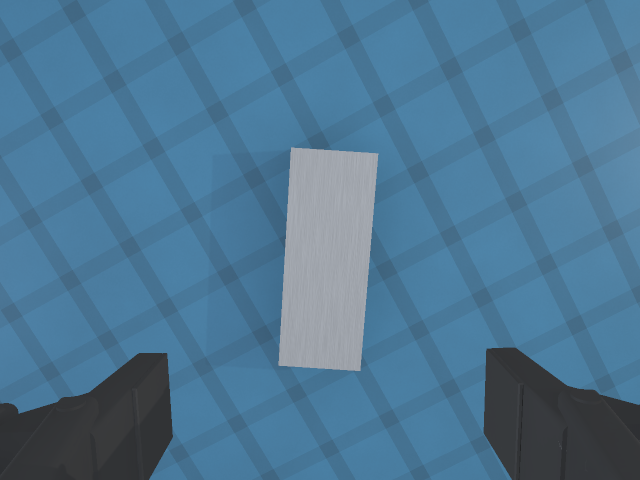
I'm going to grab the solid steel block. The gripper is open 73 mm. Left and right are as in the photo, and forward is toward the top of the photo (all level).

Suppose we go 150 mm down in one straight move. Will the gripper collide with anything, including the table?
Yes
